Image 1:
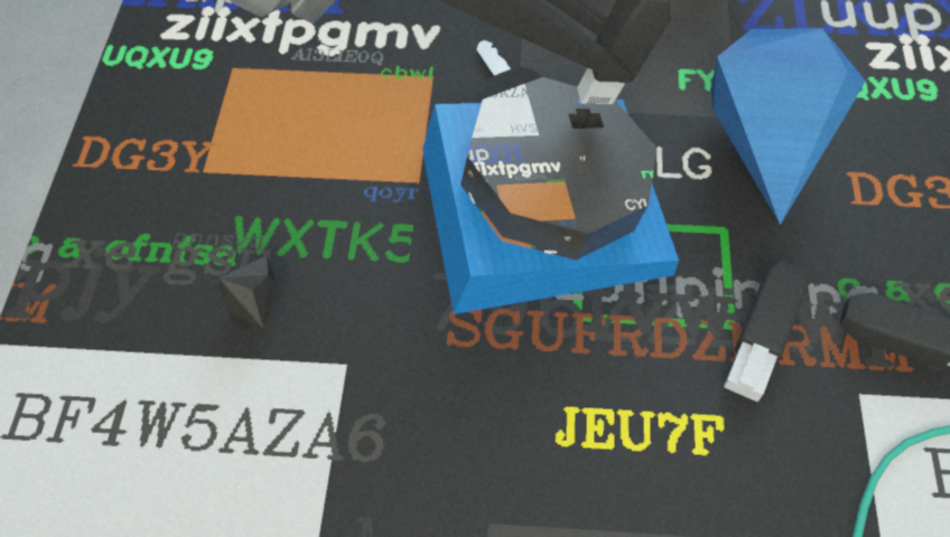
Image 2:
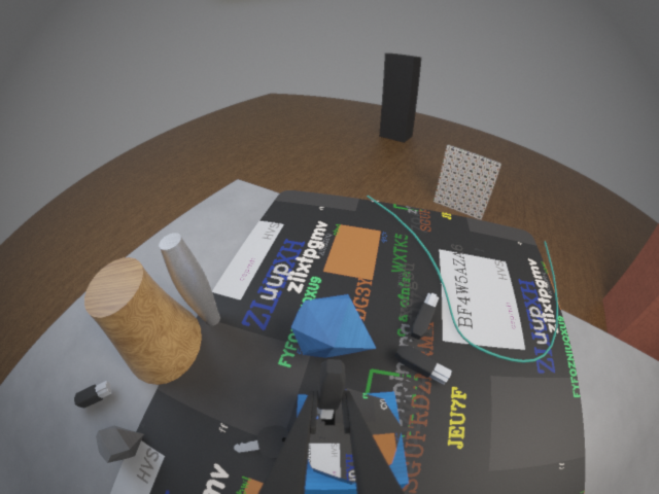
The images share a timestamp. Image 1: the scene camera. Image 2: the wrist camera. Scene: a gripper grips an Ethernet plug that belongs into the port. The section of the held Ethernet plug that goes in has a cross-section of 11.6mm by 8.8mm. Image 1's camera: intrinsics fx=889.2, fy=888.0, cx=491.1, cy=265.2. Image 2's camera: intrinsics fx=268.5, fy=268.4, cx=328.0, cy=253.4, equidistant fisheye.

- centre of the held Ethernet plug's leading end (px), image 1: (594,96)
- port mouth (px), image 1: (586,120)
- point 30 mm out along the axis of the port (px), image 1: (610,59)
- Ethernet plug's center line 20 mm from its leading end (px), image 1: (616,58)
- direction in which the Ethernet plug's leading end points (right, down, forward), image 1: [-0.25, 0.45, 0.86]
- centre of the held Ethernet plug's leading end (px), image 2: (326,410)
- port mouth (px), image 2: (329,417)
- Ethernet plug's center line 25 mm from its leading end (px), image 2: (329,391)
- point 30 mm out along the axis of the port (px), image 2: (329,399)
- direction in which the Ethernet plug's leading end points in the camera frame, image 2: [-0.09, 0.86, 0.50]
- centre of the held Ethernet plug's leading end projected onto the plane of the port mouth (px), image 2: (326,416)
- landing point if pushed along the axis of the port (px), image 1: (587,115)
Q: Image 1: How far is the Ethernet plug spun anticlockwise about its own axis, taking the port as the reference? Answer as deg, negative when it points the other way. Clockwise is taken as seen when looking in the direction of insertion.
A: 0
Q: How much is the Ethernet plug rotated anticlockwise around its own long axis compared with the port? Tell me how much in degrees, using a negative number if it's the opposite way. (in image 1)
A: 0
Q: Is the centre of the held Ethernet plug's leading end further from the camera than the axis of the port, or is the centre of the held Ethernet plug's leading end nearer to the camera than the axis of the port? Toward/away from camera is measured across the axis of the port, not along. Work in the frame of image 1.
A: further
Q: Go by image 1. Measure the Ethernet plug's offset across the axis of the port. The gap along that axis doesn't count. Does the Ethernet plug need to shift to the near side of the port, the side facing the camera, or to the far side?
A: near
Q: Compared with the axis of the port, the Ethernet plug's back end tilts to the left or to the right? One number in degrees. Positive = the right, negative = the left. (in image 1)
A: 6
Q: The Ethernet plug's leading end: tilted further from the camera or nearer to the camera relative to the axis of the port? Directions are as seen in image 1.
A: further
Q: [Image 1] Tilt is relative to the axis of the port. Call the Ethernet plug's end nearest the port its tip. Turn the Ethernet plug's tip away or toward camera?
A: toward
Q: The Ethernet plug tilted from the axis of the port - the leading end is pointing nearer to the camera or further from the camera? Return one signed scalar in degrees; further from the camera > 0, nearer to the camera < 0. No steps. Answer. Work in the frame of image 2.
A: -3
